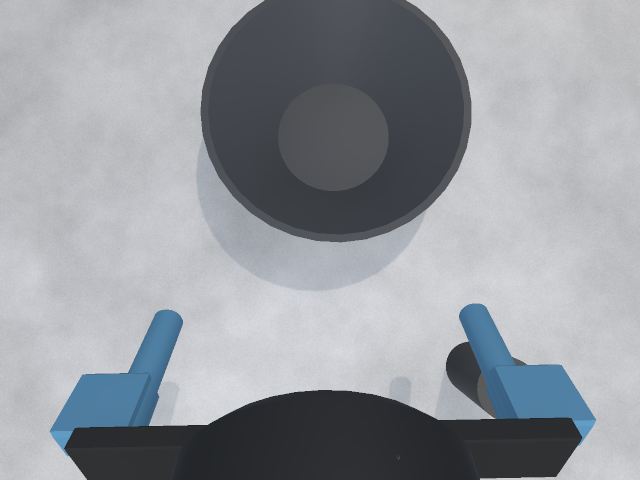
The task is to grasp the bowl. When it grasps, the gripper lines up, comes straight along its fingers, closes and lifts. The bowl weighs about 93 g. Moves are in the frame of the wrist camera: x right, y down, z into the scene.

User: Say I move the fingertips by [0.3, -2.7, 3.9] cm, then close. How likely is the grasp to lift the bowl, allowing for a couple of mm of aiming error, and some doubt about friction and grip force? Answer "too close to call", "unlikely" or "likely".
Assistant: unlikely
